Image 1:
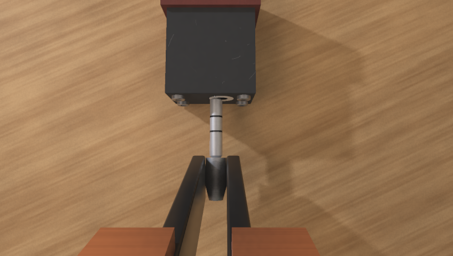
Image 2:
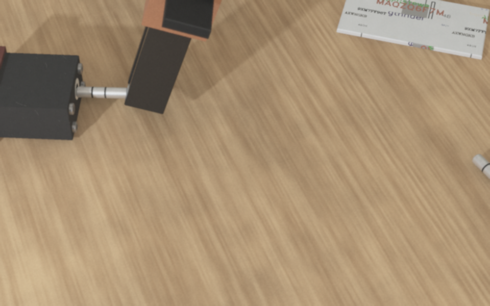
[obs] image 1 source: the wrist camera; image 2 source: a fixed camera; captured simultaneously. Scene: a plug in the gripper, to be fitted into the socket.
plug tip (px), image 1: (216, 98)
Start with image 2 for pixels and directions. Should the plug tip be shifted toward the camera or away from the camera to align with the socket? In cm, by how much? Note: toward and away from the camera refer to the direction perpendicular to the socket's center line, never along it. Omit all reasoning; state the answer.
away, 0.21 cm
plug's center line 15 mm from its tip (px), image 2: (102, 92)
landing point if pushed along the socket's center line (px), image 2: (76, 91)
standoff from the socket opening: 0.02 cm
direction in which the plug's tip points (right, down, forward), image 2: [-1.00, -0.03, 0.03]
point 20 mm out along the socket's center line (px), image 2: (111, 90)
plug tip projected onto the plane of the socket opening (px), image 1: (216, 98)
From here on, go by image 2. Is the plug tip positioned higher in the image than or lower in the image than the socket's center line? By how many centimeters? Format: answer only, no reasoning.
lower, 0.17 cm
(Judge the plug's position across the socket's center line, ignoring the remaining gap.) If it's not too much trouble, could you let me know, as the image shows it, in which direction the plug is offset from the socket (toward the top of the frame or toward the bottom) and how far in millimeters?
Toward the bottom of the frame, 1.7 mm
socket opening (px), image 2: (77, 88)
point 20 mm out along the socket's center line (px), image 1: (221, 137)
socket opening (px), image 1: (221, 98)
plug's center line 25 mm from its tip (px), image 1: (216, 147)
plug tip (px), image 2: (76, 91)
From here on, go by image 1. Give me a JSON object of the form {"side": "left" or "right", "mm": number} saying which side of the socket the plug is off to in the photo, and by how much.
{"side": "left", "mm": 2.7}
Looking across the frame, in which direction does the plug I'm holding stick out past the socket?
To the left.
